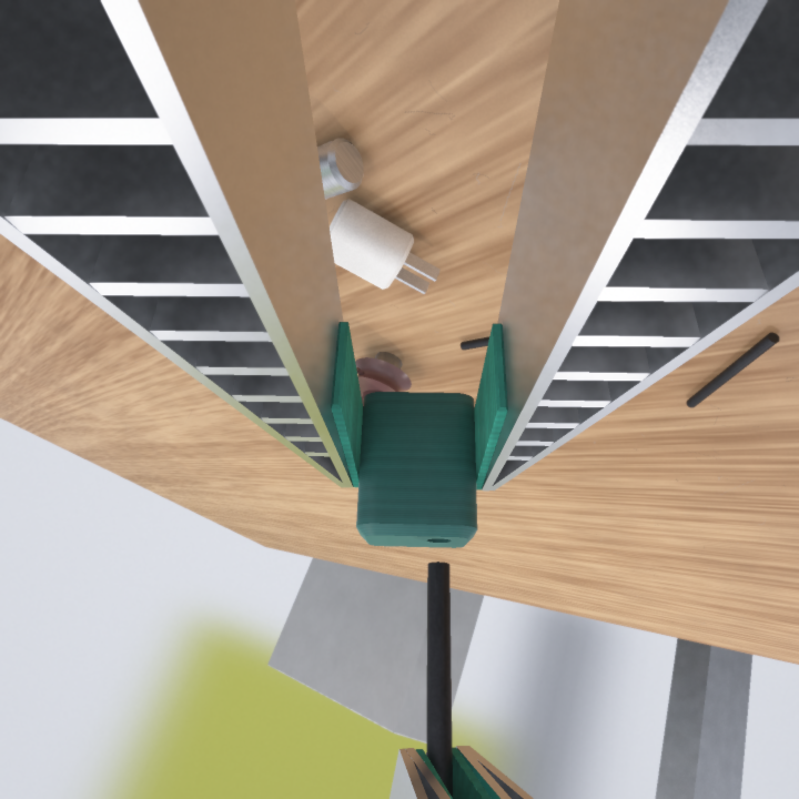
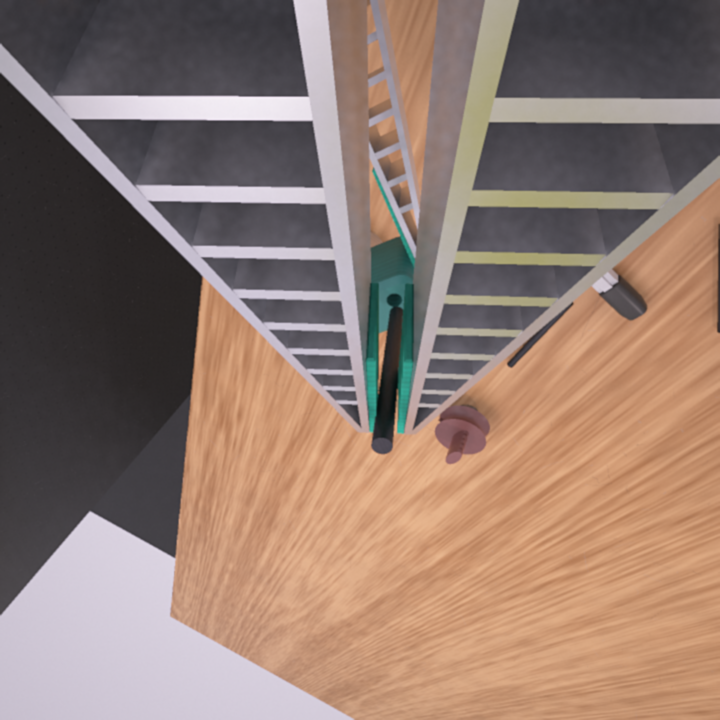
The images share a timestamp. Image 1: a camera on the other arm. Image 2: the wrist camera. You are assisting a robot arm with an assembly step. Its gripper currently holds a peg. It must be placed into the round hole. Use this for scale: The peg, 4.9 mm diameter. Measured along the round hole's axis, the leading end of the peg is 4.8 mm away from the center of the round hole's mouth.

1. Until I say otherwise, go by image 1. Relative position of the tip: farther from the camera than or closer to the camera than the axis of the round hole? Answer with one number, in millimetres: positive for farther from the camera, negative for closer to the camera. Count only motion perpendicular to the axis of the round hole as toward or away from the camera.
2.2

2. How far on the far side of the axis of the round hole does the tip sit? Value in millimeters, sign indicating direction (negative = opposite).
2.2

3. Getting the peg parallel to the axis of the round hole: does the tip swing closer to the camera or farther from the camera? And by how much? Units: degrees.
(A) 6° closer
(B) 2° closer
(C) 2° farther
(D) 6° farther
A

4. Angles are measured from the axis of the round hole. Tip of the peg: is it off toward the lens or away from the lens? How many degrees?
Away from the lens, 6°

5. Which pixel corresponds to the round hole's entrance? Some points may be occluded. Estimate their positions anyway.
(439, 540)

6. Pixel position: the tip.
(438, 564)

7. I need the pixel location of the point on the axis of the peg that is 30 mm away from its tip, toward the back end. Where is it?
(439, 721)

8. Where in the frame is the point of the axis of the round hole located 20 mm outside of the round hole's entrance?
(439, 639)

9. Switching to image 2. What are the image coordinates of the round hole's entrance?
(394, 300)

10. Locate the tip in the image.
(396, 312)

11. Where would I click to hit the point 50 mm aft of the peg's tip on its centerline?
(386, 404)

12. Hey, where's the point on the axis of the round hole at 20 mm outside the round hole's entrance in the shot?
(393, 334)

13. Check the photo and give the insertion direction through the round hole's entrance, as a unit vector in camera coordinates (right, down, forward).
[0.06, -0.62, 0.78]

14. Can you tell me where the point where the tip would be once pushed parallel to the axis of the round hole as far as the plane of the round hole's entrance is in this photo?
(396, 305)

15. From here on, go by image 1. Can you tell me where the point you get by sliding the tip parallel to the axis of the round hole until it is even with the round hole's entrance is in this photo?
(438, 542)

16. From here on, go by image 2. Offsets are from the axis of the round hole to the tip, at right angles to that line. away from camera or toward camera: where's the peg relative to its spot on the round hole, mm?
away from camera, 2.0 mm

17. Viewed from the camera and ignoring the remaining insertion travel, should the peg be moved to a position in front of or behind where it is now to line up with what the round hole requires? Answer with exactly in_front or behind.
in_front
